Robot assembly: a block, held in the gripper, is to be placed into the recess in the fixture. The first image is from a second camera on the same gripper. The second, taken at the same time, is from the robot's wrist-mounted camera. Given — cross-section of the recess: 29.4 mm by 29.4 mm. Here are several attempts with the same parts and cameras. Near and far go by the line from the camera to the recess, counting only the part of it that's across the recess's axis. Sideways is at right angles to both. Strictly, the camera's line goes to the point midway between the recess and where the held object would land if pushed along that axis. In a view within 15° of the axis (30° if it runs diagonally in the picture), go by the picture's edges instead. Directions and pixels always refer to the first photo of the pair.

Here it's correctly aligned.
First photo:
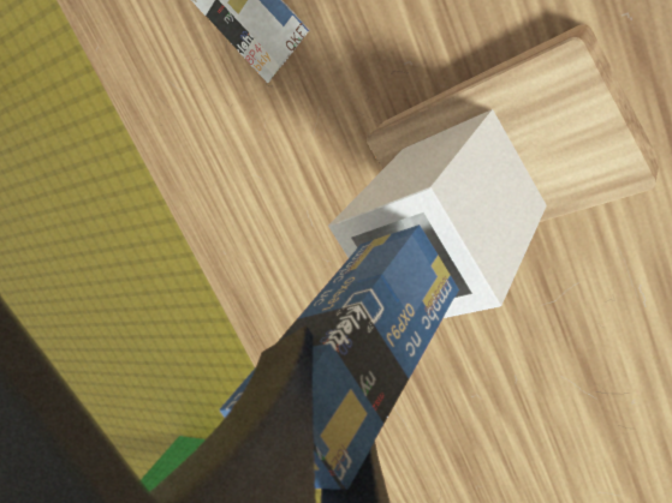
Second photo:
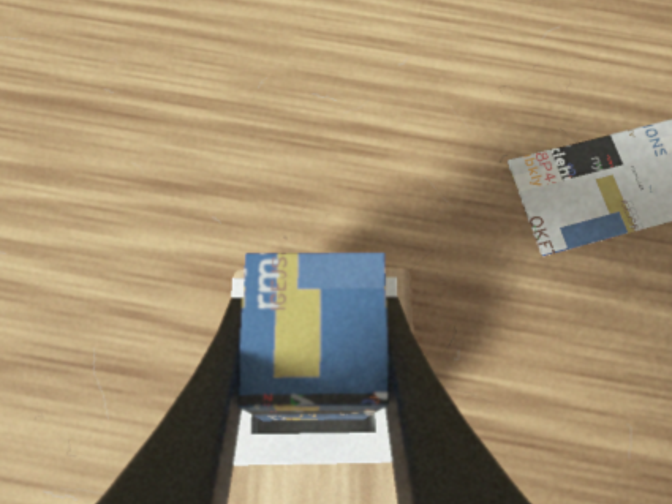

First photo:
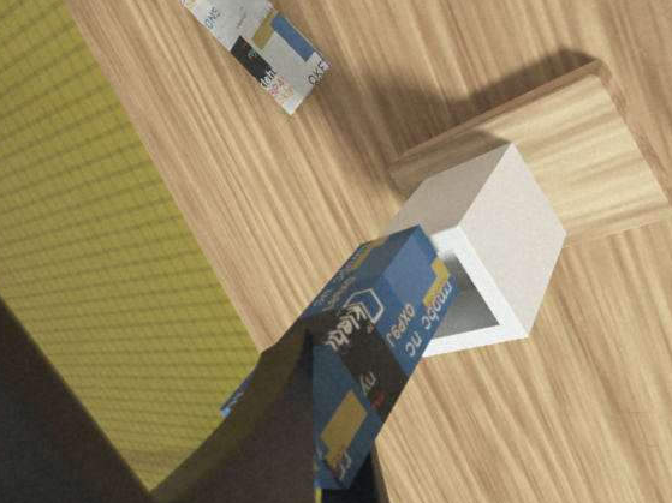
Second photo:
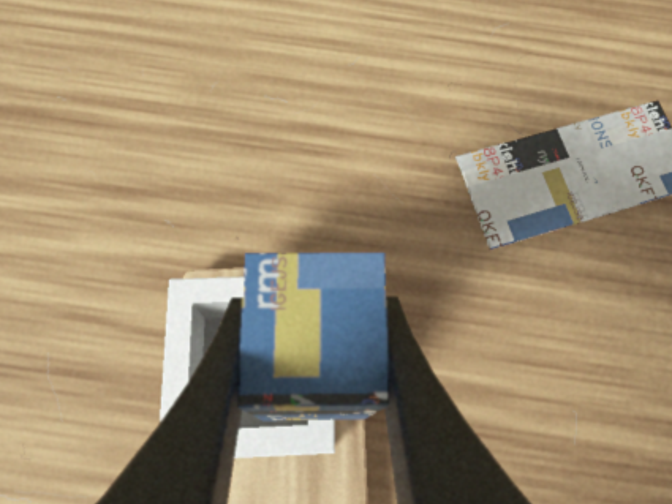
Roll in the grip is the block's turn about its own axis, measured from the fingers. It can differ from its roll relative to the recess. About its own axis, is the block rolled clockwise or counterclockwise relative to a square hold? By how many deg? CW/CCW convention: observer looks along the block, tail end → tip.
0.0 deg

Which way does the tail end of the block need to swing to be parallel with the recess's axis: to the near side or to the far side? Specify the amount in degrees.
0.0 deg
